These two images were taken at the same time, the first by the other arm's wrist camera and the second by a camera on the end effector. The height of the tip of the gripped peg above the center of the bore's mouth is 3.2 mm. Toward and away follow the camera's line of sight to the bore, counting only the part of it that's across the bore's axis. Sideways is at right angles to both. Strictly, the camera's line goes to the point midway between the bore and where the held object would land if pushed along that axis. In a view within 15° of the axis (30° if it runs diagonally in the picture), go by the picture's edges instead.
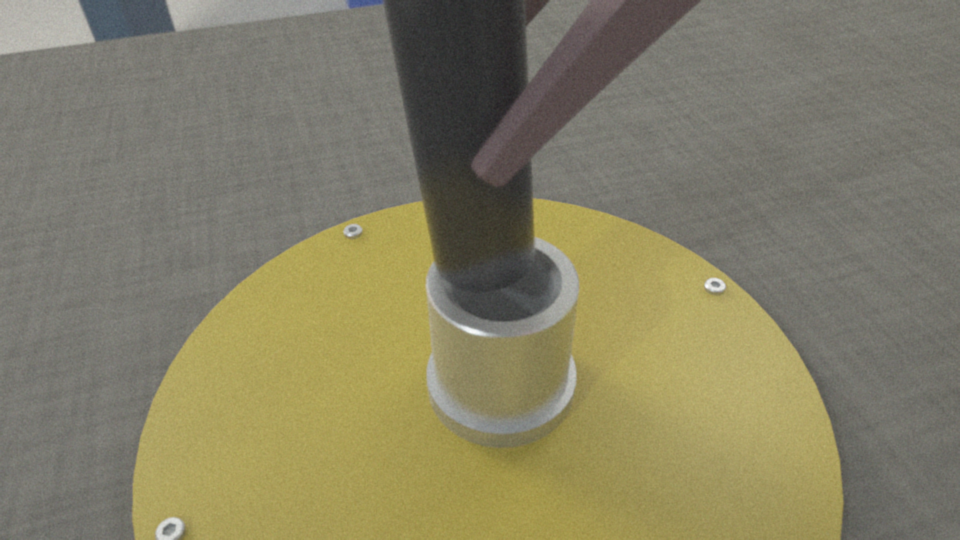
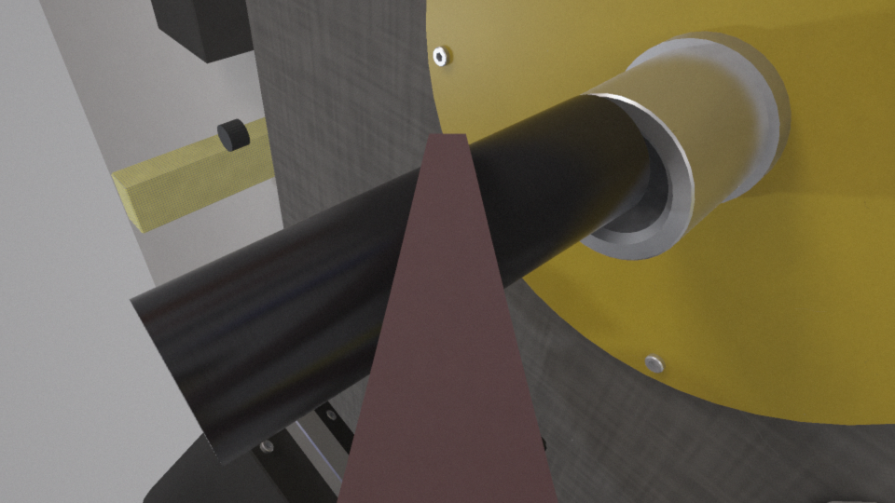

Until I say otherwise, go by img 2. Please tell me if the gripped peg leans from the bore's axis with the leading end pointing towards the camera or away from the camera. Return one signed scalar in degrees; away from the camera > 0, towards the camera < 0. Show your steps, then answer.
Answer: If it were straight, the gripped peg would be seen about 40° from end-on
It's seen about 45° from end-on
Its rear end leans 45 - 40 = 5° away from the camera, so its leading end points towards the camera
Final answer: -5
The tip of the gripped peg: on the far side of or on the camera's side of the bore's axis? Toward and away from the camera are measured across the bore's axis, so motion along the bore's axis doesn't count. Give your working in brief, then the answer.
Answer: Img 2: leading end at (595, 156), bore at (606, 182)
Img 1: leading end at (484, 253), bore at (502, 278)
Let g be the gap along the axis, d the offset away from img 2's camera, and s the offset downward in img 2
s ≈ -5.3 mm
In img 2 it looks -1.1 mm out along the axis: 0.65 g + 0.76 d + 0.03 s = -1.1
In img 1 it looks 5.8 mm out along the axis: 0.73 g - 0.67 d - 0.16 s = 5.8
Solving: g = 3.2 mm, d = -3.9 mm
Final answer: camera's side
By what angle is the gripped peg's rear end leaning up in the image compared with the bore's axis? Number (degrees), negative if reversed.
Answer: +3
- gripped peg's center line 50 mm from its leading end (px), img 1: (461, 58)
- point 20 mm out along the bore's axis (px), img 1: (503, 209)
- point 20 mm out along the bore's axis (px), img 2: (544, 225)
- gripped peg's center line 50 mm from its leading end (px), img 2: (376, 275)
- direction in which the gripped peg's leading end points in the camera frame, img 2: [0.77, -0.43, 0.47]
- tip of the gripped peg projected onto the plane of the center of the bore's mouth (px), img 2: (605, 150)
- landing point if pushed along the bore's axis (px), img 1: (484, 263)
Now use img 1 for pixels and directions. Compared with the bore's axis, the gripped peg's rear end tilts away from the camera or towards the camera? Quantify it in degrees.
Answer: towards, 4°
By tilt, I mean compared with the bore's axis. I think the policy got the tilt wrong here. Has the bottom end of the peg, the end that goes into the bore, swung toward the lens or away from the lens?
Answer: away
